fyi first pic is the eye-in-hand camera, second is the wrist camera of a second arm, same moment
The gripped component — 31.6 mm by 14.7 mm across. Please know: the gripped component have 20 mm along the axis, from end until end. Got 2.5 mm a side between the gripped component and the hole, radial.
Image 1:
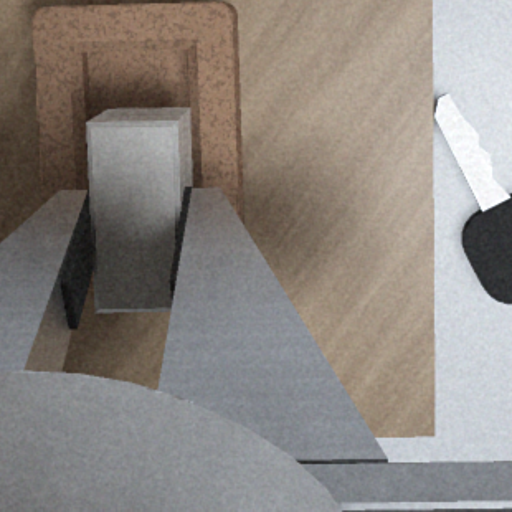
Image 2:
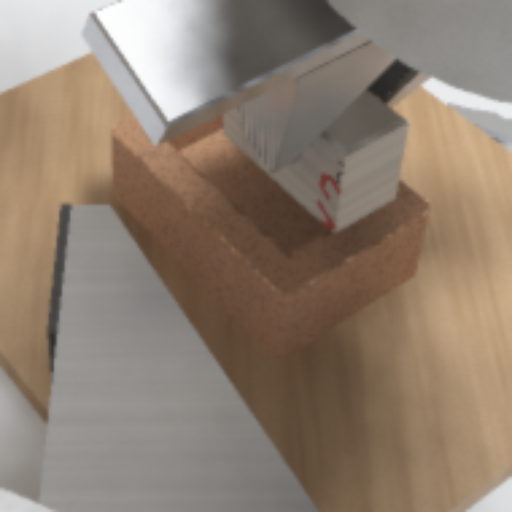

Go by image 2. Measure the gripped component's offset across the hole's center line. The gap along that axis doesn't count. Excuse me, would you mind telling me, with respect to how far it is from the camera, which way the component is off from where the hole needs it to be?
Too near the camera
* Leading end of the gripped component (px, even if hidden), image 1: [153, 193]
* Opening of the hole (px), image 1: [137, 149]
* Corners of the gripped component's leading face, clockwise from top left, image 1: [114, 112], [186, 111], [191, 271], [121, 272]
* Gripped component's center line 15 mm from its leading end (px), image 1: [140, 211]
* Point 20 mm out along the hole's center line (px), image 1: [117, 169]
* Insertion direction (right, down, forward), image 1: [0.01, -0.12, 0.99]
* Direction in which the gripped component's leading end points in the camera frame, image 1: [0.01, -0.12, 0.99]
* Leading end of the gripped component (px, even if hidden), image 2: [306, 168]
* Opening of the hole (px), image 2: [265, 165]
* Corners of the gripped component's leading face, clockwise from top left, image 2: [229, 138], [281, 111], [387, 201], [334, 232]
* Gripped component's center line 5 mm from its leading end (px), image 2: [308, 149]
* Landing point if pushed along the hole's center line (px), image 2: [304, 181]
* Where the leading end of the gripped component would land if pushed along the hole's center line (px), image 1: [156, 189]
